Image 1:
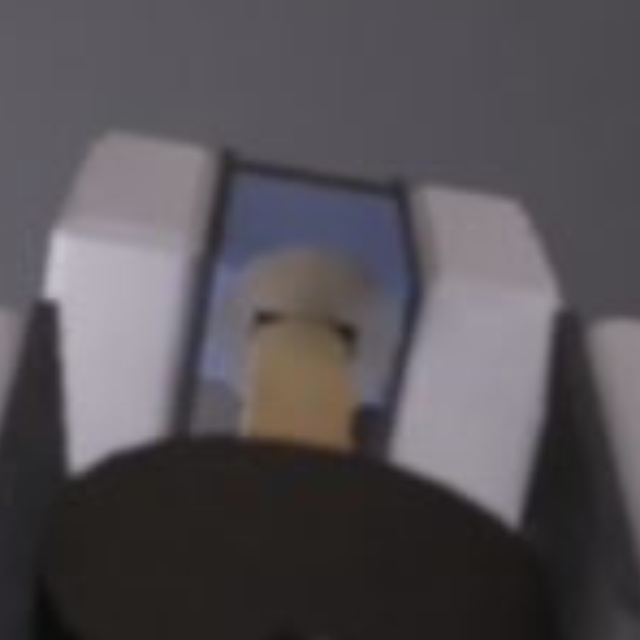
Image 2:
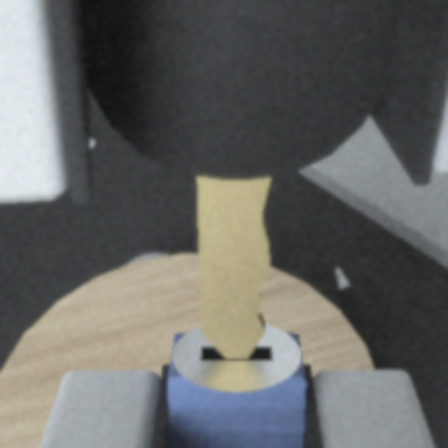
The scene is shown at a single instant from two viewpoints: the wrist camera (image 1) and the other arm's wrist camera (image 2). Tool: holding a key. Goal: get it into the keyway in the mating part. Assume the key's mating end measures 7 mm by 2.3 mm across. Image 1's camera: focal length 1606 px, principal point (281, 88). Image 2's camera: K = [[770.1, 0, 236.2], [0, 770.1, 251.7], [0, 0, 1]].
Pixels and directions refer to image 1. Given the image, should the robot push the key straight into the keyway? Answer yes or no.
Yes. It's lined up and straight, so guide it straight in.

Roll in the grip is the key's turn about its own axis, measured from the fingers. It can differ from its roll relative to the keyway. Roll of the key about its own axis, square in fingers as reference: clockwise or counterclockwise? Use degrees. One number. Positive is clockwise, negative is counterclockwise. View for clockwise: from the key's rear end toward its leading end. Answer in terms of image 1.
+9
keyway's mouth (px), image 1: (304, 334)
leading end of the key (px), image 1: (304, 334)
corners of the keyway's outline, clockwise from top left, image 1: (256, 309), (358, 326), (352, 360), (249, 343)
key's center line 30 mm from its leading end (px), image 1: (300, 572)
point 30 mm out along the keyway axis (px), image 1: (300, 572)
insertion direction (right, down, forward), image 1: [0.02, -0.26, 0.97]
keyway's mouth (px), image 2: (236, 353)
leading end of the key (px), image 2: (236, 352)
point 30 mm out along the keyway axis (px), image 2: (236, 51)
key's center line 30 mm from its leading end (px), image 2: (236, 49)
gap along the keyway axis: 0 mm
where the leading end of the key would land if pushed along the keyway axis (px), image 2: (236, 353)
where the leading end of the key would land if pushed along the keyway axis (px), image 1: (304, 333)
